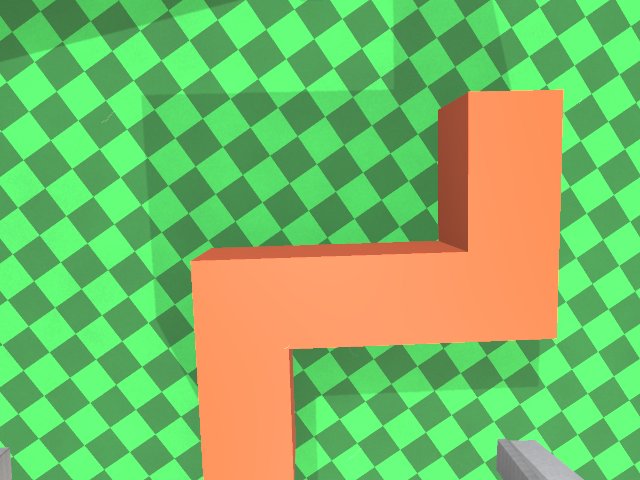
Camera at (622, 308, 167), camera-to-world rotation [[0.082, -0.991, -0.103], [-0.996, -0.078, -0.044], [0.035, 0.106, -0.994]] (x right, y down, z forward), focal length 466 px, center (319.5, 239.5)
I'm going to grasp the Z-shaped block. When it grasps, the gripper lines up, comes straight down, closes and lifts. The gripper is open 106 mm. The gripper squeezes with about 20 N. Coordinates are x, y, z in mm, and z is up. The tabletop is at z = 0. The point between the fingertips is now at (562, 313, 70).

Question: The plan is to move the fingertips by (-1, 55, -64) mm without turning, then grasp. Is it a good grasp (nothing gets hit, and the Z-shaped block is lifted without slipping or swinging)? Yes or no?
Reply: No

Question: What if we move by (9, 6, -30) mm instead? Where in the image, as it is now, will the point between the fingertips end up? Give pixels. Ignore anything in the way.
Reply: (250, 367)
